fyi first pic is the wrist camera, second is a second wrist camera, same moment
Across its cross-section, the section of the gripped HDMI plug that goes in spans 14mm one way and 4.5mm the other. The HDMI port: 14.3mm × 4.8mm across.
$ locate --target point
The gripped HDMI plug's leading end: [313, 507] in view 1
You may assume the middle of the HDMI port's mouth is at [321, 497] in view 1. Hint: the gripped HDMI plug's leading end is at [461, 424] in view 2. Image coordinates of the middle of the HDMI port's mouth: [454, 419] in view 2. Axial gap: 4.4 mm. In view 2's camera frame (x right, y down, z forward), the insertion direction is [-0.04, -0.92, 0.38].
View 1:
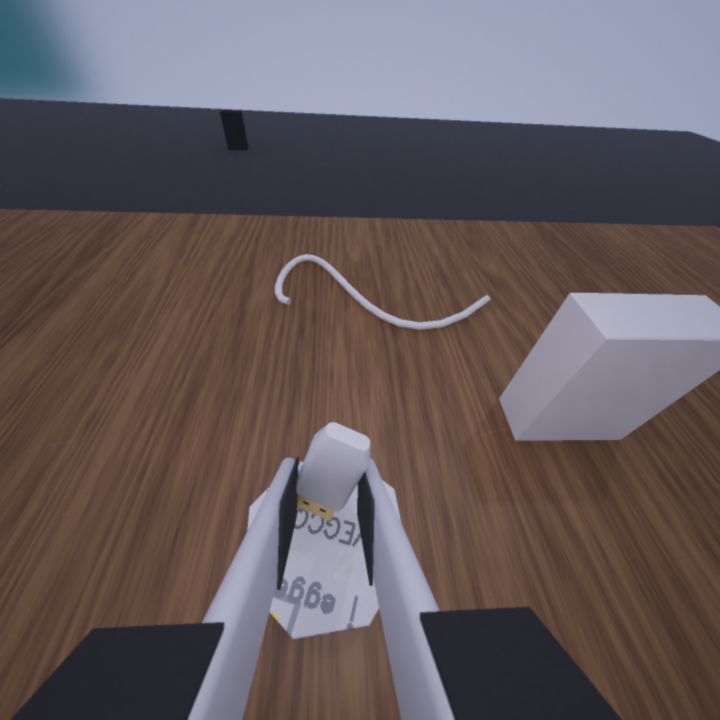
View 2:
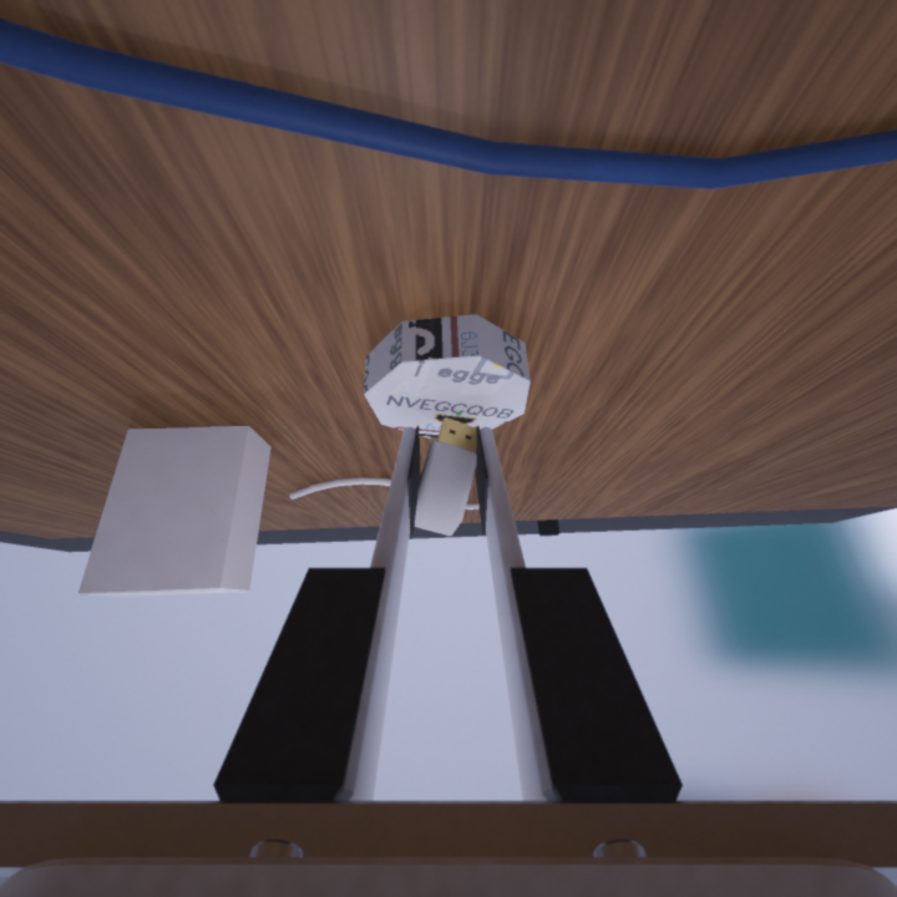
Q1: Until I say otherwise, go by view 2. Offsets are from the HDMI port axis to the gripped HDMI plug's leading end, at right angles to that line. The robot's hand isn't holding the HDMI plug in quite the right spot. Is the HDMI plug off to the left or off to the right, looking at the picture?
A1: It's off to the right.
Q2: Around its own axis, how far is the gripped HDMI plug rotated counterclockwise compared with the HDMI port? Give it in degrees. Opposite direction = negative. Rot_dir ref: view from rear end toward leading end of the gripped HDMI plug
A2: -1
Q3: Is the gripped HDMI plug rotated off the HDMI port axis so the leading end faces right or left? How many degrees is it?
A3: 18 degrees right
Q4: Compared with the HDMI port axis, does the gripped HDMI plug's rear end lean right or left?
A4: Left
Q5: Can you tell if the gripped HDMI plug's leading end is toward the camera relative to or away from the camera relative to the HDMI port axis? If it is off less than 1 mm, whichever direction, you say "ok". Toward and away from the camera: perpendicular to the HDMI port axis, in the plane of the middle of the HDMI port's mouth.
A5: Toward
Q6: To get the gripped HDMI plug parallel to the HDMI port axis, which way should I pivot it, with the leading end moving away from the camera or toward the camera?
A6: Away
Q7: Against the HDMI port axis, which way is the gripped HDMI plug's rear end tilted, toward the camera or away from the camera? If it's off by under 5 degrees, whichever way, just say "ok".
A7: Away
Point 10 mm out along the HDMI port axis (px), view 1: [319, 487]
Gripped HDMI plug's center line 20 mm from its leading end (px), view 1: [329, 474]
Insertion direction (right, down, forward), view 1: [-0.05, 0.66, 0.75]
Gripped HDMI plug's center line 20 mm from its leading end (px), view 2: [446, 477]
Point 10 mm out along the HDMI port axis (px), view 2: [455, 443]
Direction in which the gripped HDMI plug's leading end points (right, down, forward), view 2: [0.26, -0.95, 0.16]
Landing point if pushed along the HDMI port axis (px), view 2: [461, 413]
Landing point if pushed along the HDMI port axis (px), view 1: [314, 511]
